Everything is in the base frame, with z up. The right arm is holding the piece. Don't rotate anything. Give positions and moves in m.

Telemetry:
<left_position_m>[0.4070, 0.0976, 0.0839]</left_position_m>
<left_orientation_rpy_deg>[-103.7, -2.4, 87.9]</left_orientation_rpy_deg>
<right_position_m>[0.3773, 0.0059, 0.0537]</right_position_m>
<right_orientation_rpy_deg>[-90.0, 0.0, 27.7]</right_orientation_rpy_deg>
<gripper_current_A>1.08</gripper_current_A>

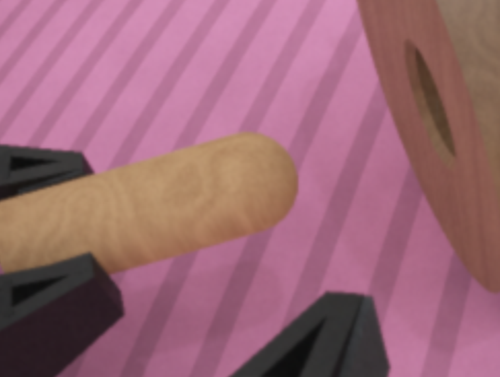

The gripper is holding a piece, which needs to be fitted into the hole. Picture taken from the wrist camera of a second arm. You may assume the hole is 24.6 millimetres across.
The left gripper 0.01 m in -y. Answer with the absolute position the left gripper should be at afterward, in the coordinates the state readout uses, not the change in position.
[0.4070, 0.0876, 0.0839]
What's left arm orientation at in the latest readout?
[-103.7, -2.4, 87.9]
